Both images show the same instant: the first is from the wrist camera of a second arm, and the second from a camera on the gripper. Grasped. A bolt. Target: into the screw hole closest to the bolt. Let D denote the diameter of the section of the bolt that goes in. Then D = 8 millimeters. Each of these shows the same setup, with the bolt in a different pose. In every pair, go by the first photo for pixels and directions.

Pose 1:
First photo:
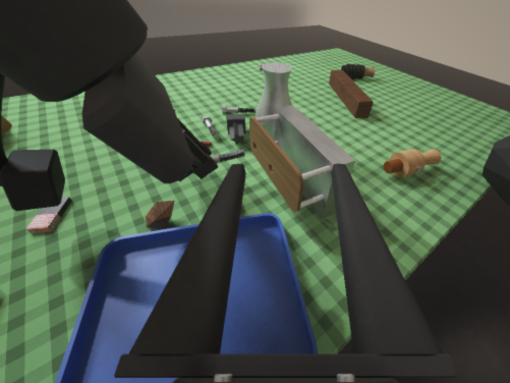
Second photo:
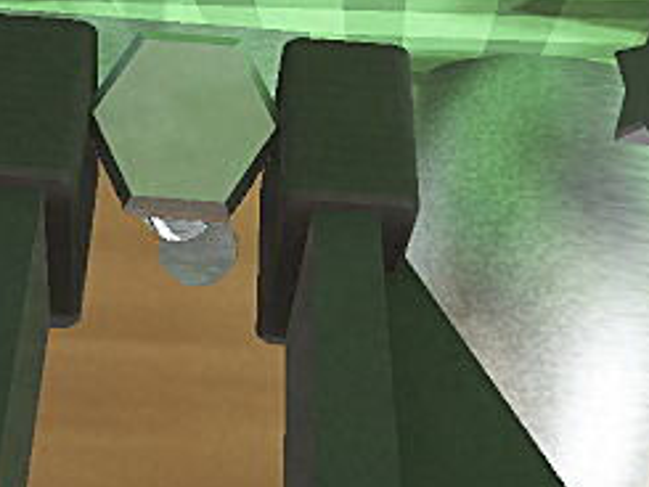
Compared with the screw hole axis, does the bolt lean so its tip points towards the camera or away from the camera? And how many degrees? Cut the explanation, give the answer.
away, 1 degree
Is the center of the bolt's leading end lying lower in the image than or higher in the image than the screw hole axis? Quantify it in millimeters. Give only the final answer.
lower, 3.9 mm
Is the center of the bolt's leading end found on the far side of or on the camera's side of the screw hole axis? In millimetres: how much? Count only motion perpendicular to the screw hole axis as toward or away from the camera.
camera's side, 0.4 mm
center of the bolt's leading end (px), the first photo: (243, 153)
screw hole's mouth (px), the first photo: (254, 146)

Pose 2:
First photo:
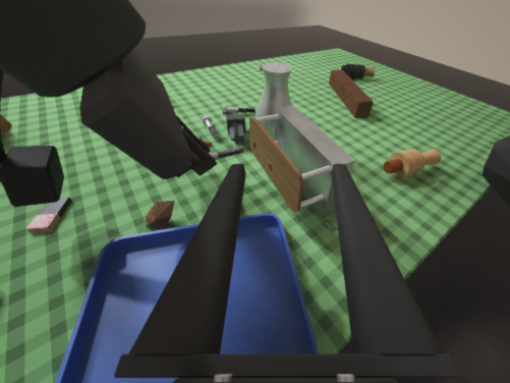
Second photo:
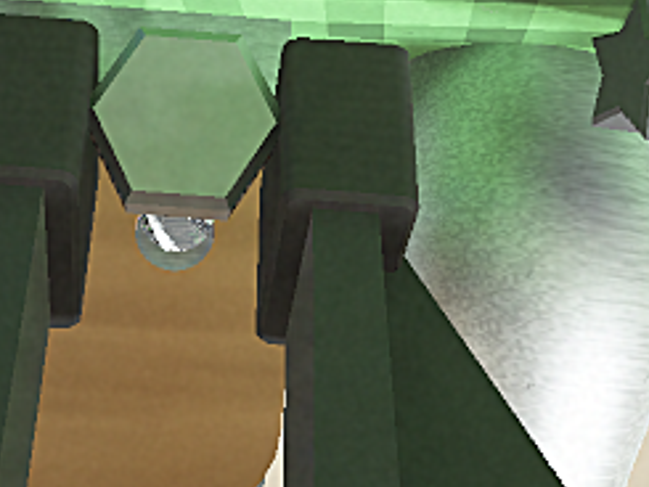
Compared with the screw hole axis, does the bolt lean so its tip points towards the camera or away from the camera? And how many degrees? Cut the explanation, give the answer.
0 degrees
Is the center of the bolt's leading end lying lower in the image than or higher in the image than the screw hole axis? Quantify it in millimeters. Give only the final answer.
0.0 mm
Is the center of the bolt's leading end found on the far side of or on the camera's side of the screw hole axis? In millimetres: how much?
far side, 0.1 mm
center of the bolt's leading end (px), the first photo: (242, 149)
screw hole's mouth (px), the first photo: (254, 146)

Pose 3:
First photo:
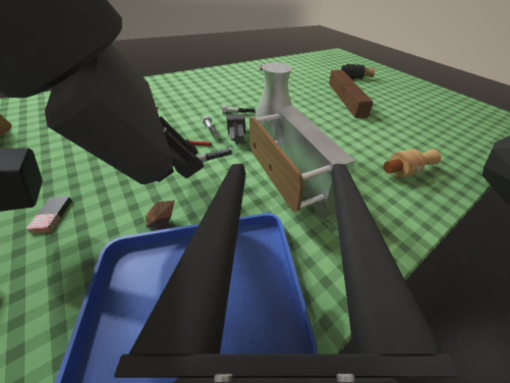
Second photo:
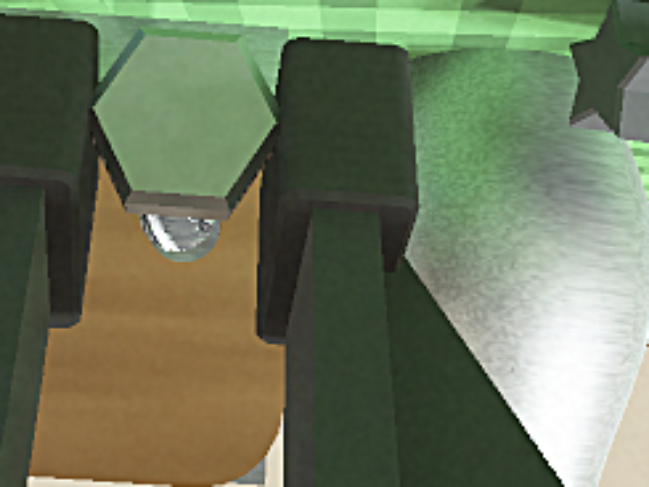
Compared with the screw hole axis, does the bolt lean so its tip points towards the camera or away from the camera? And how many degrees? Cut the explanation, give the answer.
0 degrees
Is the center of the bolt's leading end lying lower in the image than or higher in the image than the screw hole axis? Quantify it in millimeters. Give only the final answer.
higher, 1.1 mm
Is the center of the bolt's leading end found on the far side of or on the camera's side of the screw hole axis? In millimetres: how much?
camera's side, 2.3 mm
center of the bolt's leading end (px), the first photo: (231, 151)
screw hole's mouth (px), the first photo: (254, 146)
